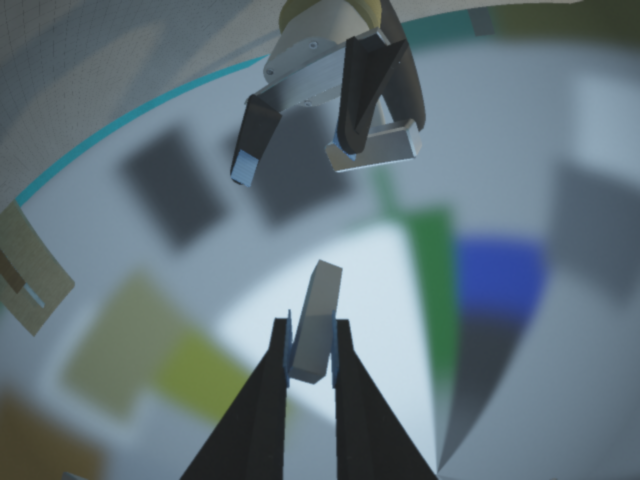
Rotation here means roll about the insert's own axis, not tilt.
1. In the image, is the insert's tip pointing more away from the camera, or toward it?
Away

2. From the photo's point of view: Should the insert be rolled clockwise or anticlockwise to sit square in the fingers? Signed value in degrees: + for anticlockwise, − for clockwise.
+18

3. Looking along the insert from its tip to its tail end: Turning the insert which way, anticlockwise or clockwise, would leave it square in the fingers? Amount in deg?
18° clockwise

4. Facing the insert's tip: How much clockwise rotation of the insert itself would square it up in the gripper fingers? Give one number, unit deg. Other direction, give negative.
+18
